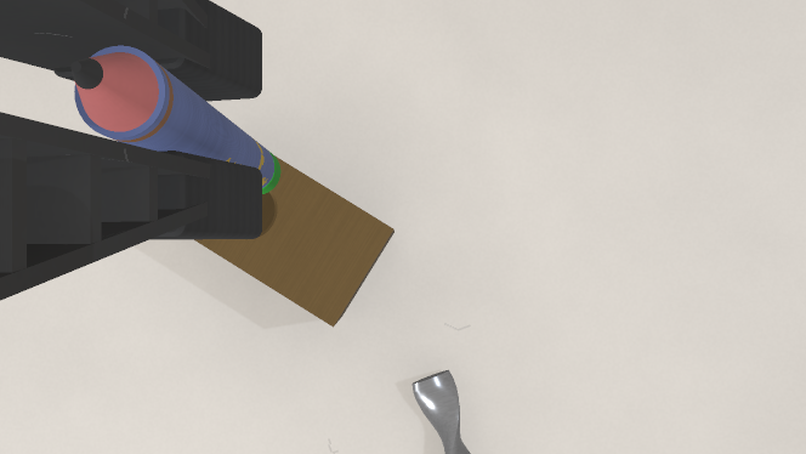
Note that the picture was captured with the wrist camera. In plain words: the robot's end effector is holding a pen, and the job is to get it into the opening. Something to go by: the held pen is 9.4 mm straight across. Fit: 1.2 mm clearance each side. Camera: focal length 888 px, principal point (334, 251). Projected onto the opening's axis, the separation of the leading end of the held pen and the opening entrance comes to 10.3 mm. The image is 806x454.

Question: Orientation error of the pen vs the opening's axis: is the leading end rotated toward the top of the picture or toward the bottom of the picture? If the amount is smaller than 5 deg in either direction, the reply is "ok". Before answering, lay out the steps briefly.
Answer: Leading end at (258, 172)
50 mm back along its center line: (206, 141)
If it were straight, that would be at (206, 141)
The difference has a component of 0.0 px toward the bottom of the picture
At about 6.79 px/mm, that's 0.0 / 6.79 = 0.0 mm
Its rear end leans asin(0.0 / 50) = 0° that way
Final answer: ok

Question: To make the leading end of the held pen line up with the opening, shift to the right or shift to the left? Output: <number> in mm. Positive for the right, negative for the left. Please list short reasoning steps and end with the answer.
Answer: Leading end at (258, 172), opening at (247, 208)
Gap along the axis ≈ 10.3 mm
Pushed straight in, it lands at (265, 176)
Its miss has a component of 18.7 px to the right
Scale that way ≈ 4.61 px/mm
Offset = 18.7 / 4.61 = 4.1 mm
Final answer: -4.1

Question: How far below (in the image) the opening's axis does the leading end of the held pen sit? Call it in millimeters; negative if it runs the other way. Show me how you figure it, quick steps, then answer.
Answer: Leading end at (258, 172), opening at (247, 208)
Gap along the axis ≈ 10.3 mm
Pushed straight in, it lands at (265, 176)
Its miss has a component of 32.5 px toward the top of the picture
Scale that way ≈ 4.65 px/mm
Offset = 32.5 / 4.65 = 7.0 mm
Final answer: -7.0

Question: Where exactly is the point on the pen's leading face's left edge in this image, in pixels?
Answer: (240, 172)

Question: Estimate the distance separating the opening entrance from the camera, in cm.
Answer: 19.2 cm

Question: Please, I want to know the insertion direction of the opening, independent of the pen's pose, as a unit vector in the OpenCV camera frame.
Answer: [0.07, 0.00, 1.00]

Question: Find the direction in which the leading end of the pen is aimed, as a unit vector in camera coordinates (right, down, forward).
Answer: [0.07, 0.00, 1.00]

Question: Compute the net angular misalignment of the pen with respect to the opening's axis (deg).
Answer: 0
